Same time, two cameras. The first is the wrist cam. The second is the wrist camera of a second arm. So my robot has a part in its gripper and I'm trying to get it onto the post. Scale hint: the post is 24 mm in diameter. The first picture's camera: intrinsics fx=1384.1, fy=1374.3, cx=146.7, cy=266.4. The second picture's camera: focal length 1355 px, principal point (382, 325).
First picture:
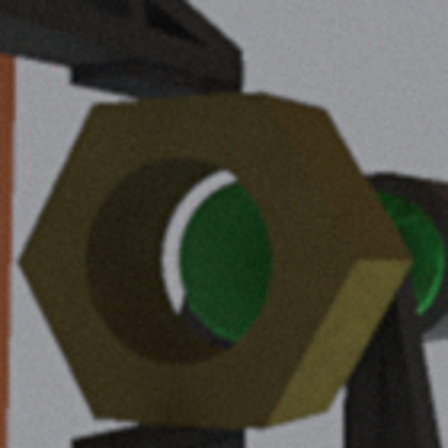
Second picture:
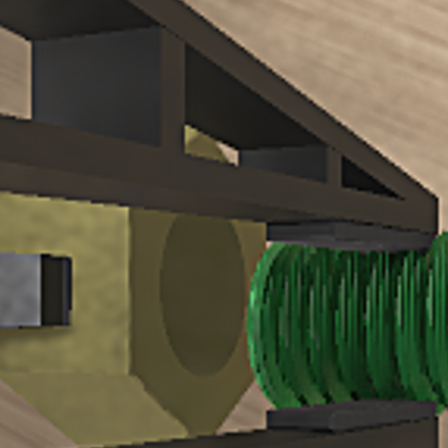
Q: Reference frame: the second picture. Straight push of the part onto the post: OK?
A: Not yet. Shift the part 5.0 mm down in the image. Then push it straight on.
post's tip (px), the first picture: (249, 260)
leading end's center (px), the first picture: (247, 260)
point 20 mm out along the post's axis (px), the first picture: (183, 260)
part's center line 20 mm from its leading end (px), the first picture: (176, 261)
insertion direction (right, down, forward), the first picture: [0.48, 0.00, 0.88]
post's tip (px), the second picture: (283, 324)
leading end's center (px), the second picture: (205, 287)
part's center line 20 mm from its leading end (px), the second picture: (79, 288)
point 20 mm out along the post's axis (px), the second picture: (152, 324)
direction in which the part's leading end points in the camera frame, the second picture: [0.93, 0.00, -0.36]
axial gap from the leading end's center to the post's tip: 11.6 mm
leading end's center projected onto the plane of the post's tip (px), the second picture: (283, 286)
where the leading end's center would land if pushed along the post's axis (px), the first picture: (282, 260)
